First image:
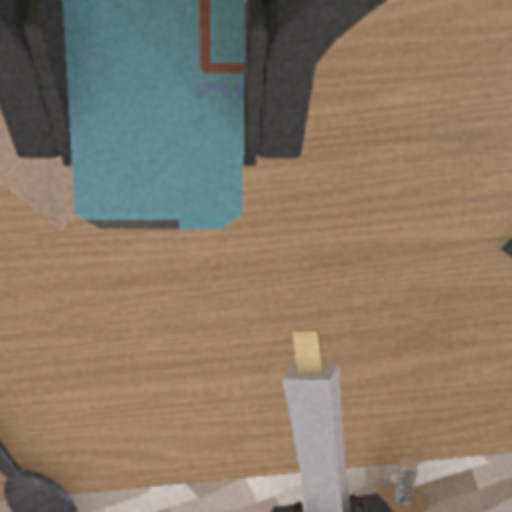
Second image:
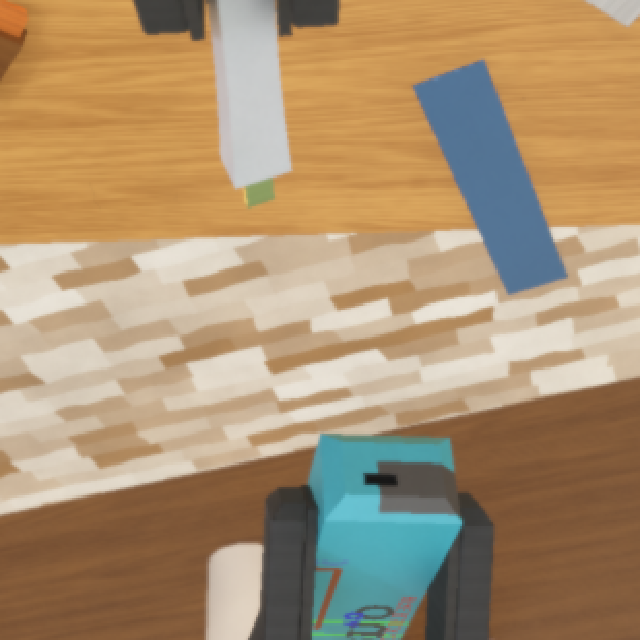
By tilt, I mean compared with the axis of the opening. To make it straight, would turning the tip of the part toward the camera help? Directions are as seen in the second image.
Yes
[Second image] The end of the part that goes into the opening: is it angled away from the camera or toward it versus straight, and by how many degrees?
Away from the camera, 2°
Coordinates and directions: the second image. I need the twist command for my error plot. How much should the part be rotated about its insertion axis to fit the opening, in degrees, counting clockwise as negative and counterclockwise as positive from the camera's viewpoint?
-20°
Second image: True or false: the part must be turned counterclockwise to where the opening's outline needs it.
False
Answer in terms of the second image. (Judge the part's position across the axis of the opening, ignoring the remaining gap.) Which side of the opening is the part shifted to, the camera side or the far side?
The far side, 21.4 mm.
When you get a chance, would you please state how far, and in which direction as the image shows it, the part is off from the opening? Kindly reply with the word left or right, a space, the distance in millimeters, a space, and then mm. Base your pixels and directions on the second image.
left 23.5 mm
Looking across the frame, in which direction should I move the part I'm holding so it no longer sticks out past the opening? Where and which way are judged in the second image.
To the right.
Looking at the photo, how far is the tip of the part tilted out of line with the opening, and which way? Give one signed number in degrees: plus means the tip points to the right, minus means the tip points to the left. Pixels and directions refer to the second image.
8°
